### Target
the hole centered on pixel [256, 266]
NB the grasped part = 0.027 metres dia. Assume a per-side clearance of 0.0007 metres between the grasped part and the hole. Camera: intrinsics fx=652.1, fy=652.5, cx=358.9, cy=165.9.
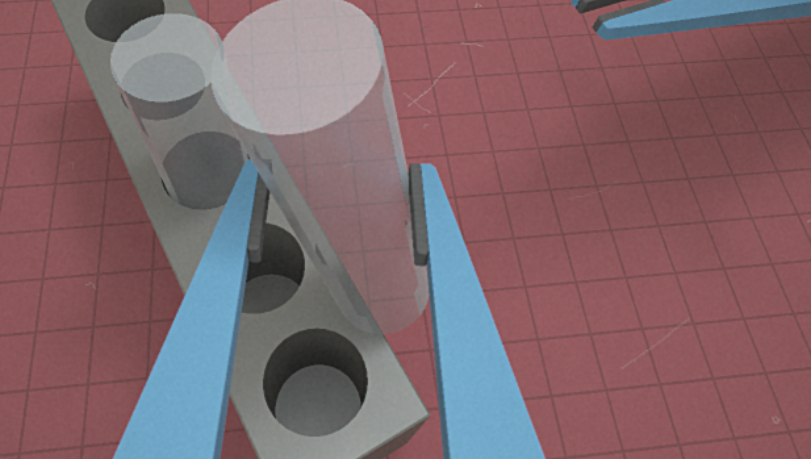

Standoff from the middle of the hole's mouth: 2.6 mm
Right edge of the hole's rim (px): (305, 263)
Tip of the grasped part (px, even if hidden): (383, 288)
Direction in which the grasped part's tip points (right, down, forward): [0.16, 0.50, 0.85]
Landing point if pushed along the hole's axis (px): (382, 291)
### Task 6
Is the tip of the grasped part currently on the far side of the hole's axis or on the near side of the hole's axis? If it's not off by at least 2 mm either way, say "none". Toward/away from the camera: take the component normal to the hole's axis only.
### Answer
Near side
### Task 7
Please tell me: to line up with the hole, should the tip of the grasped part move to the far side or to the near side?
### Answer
Far side
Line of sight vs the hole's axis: 21.5 deg
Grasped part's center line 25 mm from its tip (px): (370, 255)
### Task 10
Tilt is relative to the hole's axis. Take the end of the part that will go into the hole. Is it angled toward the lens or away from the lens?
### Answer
Toward the lens
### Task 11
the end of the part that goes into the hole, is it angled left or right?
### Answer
right
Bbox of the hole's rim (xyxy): [207, 222, 304, 313]
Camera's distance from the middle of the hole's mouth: 19.6 cm
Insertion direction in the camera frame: [-0.04, 0.49, 0.87]
